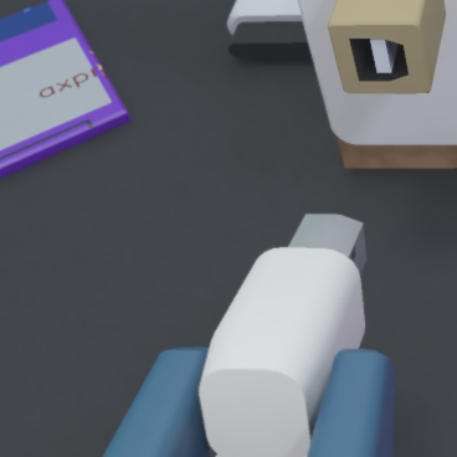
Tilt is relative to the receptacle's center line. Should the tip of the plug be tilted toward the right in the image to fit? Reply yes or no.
no
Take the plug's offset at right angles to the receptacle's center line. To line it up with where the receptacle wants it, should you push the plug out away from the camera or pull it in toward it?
Pull in
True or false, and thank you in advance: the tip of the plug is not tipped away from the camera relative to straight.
False
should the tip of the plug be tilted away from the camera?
no
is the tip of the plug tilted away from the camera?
yes
